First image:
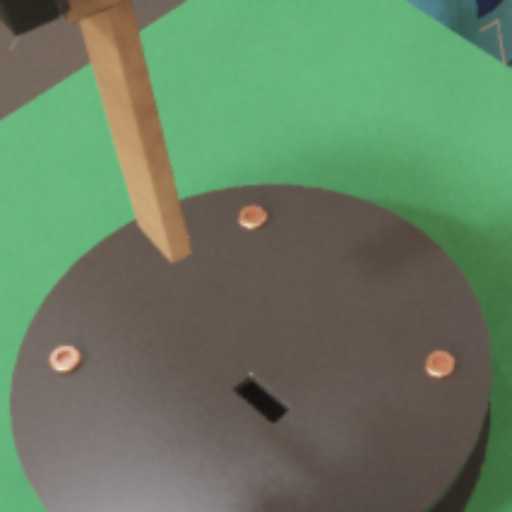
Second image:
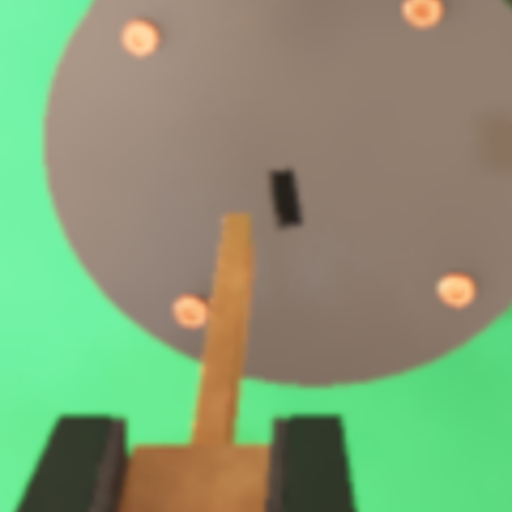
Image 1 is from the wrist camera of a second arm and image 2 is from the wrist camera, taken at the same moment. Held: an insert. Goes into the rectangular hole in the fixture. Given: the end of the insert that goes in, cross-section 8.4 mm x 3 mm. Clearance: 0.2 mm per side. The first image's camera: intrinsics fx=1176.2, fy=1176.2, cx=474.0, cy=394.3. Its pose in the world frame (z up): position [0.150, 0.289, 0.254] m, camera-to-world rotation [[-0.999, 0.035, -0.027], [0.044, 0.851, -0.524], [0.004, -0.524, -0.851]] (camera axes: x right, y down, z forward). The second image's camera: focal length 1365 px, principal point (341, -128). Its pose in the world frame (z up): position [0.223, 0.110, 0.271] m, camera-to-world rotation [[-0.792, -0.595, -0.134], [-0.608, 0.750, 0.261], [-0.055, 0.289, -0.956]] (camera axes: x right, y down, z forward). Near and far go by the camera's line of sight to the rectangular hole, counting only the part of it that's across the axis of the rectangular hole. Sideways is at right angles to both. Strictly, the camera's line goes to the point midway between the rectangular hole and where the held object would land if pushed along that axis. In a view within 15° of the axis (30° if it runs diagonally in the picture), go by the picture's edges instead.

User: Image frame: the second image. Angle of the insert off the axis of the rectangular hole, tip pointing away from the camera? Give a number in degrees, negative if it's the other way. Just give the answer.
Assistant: 1
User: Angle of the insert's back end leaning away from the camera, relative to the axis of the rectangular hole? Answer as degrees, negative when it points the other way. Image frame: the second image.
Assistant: -1
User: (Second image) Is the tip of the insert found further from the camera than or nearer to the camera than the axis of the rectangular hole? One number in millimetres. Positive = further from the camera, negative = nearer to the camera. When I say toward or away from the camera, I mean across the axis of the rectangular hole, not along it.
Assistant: -10.1
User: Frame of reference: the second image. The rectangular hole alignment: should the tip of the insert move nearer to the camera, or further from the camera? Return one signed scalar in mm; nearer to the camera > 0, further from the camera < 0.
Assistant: -10.1
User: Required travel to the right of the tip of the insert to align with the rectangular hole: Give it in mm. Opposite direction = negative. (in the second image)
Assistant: 4.6
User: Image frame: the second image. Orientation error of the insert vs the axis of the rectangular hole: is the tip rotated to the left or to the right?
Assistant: left
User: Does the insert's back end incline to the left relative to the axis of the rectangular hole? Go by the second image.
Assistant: no
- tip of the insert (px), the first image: (165, 241)
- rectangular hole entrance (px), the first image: (261, 397)
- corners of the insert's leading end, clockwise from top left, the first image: (141, 227), (157, 219), (190, 255), (173, 263)
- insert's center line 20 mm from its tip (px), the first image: (135, 126)
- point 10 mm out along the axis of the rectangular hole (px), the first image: (251, 360)
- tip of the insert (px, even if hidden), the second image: (239, 242)
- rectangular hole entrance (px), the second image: (286, 199)
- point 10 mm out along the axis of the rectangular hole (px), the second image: (279, 239)
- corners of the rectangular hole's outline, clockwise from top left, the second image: (269, 172), (294, 170), (303, 227), (278, 229)
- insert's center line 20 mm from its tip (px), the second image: (225, 349)
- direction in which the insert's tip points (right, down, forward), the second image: [0.00, -0.28, 0.96]
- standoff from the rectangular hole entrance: 28.1 mm
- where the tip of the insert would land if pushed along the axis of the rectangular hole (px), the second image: (266, 128)
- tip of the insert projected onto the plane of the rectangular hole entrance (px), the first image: (206, 360)
